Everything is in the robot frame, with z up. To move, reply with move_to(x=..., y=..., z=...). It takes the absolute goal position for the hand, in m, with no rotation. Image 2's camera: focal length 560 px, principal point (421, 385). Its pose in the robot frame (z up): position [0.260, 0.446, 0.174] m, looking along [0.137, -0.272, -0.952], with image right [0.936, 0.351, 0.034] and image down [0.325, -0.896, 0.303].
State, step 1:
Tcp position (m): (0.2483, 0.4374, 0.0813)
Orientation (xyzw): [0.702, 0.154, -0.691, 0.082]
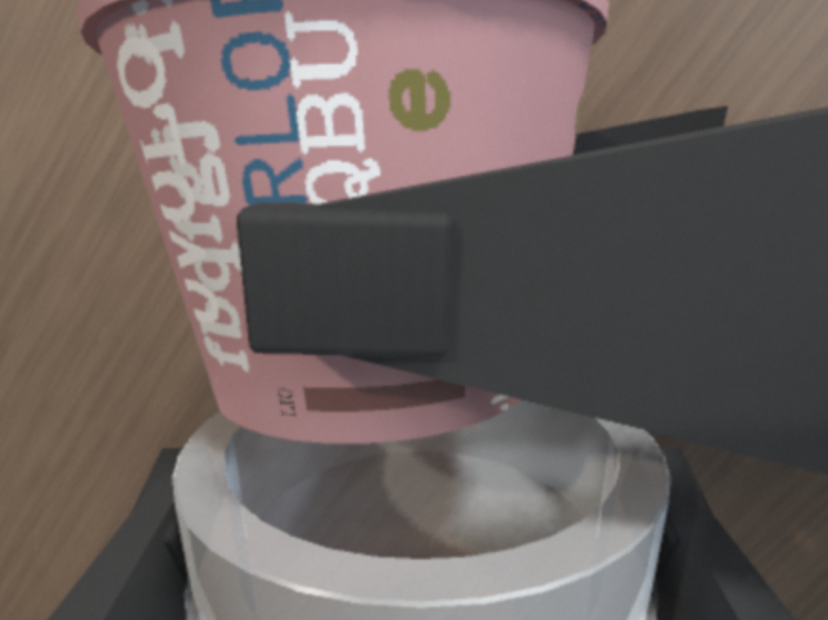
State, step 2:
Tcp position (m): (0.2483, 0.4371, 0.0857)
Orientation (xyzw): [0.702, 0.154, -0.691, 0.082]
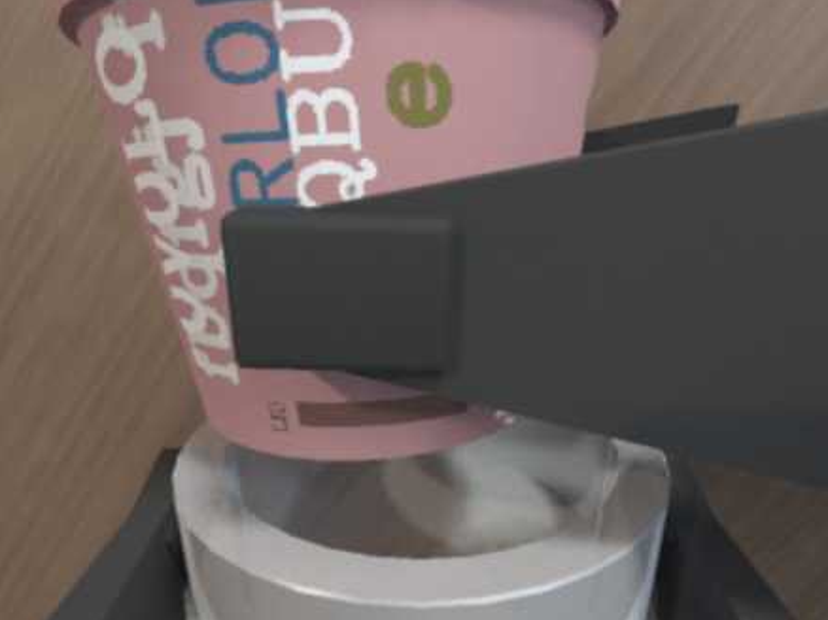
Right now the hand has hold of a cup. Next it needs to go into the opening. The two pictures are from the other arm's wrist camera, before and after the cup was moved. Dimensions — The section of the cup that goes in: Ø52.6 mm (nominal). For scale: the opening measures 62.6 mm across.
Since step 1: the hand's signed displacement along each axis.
(0.0000, -0.0003, 0.0044)

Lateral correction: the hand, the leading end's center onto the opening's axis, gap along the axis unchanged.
move_to(x=0.2555, y=0.4396, z=0.0887)
